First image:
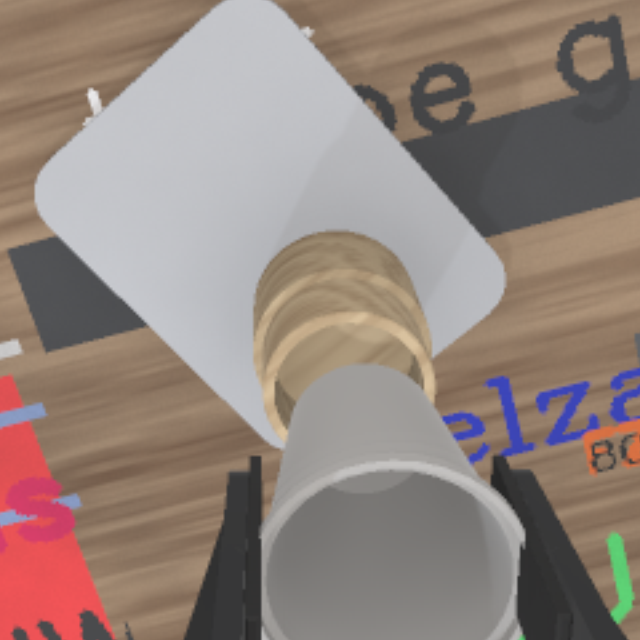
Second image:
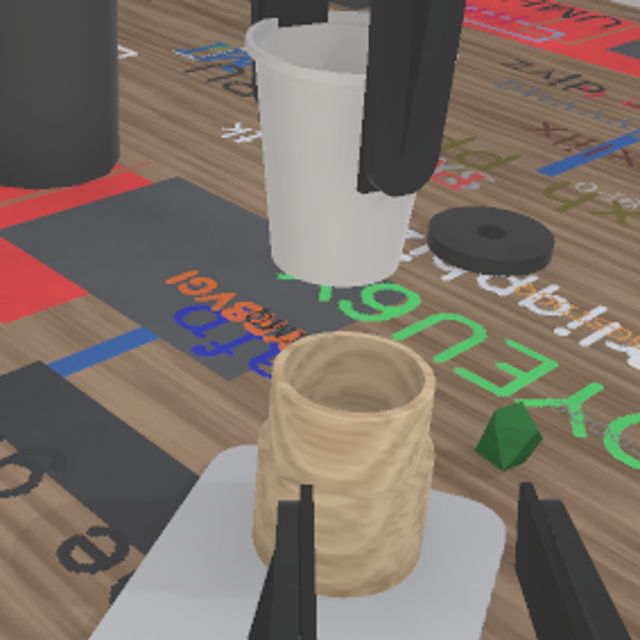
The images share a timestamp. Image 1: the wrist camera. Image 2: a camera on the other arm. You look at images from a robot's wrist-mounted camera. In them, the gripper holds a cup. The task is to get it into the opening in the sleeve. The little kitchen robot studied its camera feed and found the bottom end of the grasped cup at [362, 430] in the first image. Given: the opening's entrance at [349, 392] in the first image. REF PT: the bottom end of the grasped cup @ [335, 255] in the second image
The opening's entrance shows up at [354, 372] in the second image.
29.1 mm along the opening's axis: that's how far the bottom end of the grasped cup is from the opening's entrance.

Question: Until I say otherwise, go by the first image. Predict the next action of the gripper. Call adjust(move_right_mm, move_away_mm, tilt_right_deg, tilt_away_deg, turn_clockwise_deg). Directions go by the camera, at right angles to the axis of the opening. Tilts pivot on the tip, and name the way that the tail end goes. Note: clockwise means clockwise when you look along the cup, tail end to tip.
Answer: adjust(-1.2, 7.4, 0, 1, 0)
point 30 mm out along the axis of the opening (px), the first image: [363, 472]
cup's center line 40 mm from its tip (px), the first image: [388, 571]
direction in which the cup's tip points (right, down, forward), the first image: [0.00, -0.30, 0.95]
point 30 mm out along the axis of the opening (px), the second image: [367, 245]
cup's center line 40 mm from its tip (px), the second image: [350, 60]
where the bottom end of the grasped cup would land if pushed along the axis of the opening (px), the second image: [324, 380]
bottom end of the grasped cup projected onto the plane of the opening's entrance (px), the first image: [349, 358]

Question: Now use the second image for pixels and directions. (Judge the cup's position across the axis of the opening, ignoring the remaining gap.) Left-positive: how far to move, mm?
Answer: -6.1 mm

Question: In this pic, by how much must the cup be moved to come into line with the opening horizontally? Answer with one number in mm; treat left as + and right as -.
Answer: -6.1 mm
